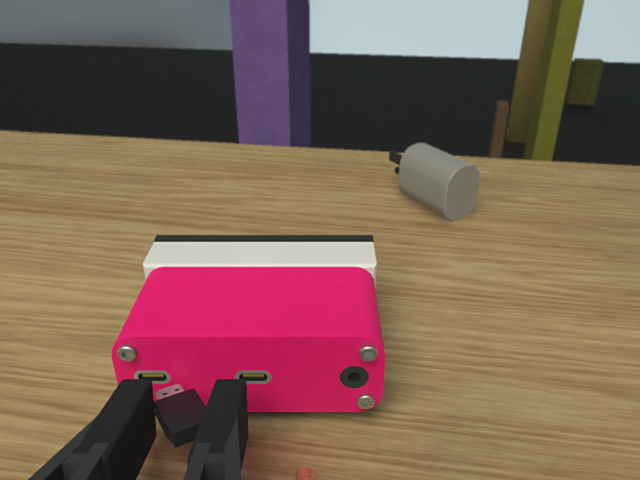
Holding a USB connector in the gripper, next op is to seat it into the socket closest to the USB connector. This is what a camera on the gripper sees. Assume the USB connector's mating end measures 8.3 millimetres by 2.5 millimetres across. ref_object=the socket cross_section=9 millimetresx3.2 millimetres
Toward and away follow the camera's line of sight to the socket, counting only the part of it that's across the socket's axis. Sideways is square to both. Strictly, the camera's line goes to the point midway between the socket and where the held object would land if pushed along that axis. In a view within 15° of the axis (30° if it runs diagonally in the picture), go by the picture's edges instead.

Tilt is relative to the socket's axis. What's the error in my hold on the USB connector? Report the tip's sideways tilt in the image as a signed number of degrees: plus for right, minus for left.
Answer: -24.3°
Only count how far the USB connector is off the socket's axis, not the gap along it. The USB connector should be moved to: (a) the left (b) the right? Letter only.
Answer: a
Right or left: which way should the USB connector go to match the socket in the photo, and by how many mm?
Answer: Left, 6 mm
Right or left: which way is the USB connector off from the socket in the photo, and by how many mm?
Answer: Right, 6 mm
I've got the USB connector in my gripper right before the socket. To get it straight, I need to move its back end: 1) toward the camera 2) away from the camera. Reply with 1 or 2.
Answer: 2
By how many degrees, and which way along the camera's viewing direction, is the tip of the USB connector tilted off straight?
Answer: 20.7° away from the camera
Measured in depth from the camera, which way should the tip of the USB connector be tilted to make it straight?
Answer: Toward the camera
